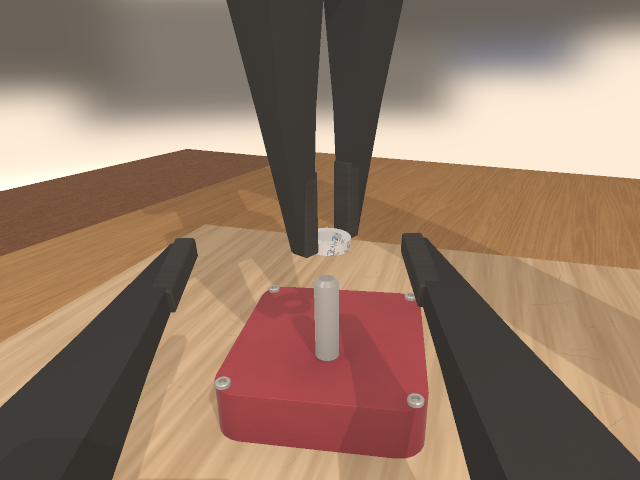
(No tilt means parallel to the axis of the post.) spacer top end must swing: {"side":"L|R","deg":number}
{"side":"L","deg":2.4}
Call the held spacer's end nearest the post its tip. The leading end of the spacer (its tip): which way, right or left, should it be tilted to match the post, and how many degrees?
Right, 2.4°
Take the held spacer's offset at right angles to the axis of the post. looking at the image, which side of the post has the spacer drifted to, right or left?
right
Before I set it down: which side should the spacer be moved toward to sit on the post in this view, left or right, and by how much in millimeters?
Left, 1 millimeter
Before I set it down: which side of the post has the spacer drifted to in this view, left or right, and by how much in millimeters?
Right, 1 millimeter
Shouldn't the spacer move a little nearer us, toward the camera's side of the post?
Yes
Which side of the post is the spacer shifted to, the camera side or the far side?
The far side, 2 mm.
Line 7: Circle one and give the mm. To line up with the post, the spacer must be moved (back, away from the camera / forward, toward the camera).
Forward, toward the camera, 2 mm
